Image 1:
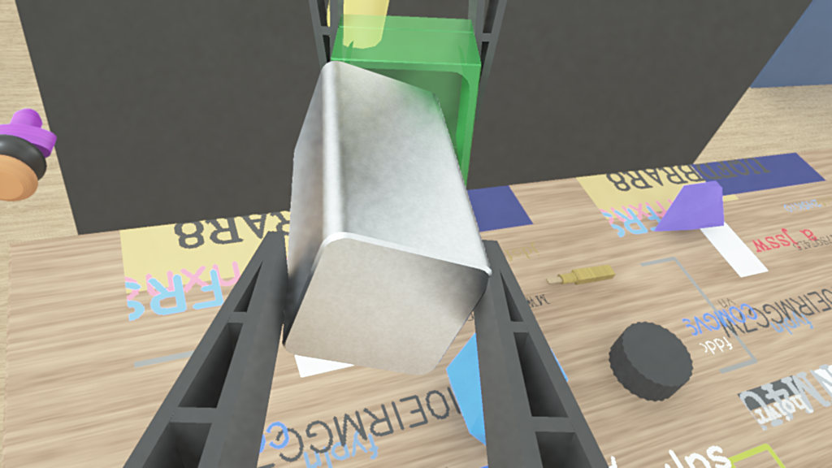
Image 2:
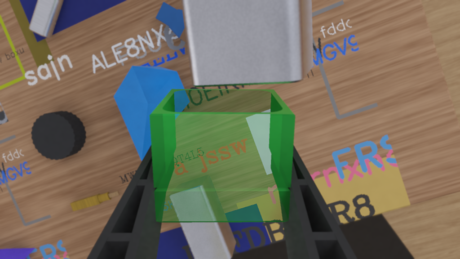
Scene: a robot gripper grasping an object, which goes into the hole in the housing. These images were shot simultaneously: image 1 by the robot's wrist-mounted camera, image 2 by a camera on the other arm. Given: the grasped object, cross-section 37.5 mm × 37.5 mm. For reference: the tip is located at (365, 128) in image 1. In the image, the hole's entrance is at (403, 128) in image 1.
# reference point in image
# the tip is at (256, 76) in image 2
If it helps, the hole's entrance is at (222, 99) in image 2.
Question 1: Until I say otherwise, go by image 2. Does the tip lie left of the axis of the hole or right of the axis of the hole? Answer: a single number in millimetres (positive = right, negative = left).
12.5
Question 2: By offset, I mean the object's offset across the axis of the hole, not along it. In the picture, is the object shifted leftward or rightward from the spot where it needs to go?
It's shifted rightward.
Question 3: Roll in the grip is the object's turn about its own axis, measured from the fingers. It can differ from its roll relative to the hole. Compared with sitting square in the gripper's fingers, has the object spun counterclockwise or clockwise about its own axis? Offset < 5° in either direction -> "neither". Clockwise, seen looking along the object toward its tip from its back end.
Clockwise
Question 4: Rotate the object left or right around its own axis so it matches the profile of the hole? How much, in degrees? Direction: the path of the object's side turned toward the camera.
Right, 20°
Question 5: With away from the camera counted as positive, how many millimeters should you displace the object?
4.2 mm
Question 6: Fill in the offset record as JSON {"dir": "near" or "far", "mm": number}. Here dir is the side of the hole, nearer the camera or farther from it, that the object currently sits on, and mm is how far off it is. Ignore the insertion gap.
{"dir": "near", "mm": 4.2}
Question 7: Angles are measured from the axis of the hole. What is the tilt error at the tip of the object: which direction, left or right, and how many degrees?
Right, 6°
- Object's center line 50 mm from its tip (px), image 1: (376, 228)
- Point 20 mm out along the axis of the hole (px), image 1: (403, 160)
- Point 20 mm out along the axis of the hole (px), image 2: (222, 45)
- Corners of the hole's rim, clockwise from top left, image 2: (176, 89), (269, 90), (285, 112), (159, 112)
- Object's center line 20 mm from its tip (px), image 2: (252, 18)
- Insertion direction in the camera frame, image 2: [-0.01, 0.96, 0.29]
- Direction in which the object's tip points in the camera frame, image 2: [0.10, 0.95, 0.29]
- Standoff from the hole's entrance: 9.6 mm
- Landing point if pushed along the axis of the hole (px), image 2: (255, 102)
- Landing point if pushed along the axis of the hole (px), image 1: (366, 113)
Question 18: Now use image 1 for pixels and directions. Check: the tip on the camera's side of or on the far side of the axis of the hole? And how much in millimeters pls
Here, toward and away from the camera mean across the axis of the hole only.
Camera's side, 4.5 mm
